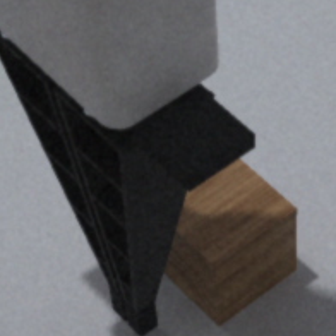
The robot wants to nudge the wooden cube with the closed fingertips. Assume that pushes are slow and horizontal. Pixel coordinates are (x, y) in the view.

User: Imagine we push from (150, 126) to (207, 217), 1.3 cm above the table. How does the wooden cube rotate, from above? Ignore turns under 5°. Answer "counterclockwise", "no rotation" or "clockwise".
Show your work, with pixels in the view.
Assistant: In the view, it goes mostly down.
The center of mass is at (223, 237). Projected to the push's height, it's at (223, 243).
The push's line passes through the center of mass.
Pushing down, through the center of mass, slides it with almost no turn.
Answer: no rotation
